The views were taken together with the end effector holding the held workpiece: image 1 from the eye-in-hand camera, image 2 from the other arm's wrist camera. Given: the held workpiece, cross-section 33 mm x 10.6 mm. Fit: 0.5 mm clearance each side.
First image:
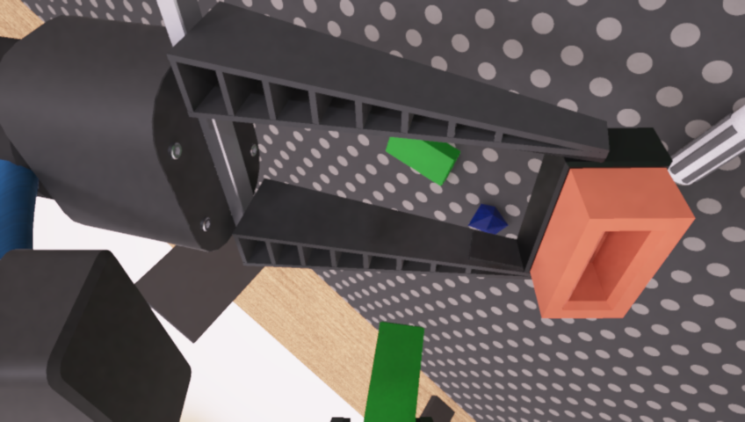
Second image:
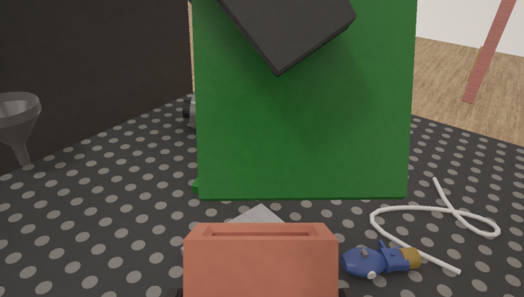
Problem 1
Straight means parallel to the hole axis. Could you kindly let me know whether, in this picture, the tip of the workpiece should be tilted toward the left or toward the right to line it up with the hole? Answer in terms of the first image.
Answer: The tip should be tilted toward the left.
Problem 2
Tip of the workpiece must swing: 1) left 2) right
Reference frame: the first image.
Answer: 1
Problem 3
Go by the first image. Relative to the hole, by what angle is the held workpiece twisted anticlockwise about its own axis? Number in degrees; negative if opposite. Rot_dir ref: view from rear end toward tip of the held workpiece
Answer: 0
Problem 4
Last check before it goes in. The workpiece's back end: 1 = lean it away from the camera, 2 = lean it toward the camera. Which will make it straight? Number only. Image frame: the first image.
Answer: 1
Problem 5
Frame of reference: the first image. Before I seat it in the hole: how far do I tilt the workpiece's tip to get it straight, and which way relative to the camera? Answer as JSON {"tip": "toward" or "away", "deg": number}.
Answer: {"tip": "toward", "deg": 3}
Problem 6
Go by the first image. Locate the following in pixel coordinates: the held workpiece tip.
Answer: x=400, y=354
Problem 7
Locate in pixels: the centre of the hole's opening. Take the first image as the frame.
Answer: x=608, y=274
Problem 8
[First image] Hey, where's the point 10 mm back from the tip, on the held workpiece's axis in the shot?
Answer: x=395, y=392
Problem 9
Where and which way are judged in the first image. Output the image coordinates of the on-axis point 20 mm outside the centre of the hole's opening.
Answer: x=633, y=342
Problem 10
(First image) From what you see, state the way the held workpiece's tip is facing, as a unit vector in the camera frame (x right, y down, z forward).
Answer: [0.16, -0.73, 0.66]
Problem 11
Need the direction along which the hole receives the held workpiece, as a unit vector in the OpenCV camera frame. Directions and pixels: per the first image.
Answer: [0.01, -0.75, 0.67]
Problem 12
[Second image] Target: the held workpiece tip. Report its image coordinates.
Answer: x=299, y=192
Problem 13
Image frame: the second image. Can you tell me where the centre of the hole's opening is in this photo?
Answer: x=260, y=230
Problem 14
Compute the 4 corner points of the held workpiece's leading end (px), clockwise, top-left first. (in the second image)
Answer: x=211, y=186, x=381, y=184, x=401, y=199, x=203, y=201
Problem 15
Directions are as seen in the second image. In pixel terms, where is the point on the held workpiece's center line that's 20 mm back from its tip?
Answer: x=299, y=74
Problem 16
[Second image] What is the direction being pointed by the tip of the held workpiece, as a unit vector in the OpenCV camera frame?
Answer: [0.01, 0.99, 0.15]
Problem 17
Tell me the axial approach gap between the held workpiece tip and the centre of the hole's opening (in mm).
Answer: 20 mm
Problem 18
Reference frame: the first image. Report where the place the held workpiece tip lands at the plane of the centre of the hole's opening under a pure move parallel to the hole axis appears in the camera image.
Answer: x=398, y=289
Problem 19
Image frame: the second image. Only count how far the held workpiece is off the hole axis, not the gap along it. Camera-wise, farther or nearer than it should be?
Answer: Nearer
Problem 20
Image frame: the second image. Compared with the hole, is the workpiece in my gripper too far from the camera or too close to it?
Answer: It's too close to the camera.
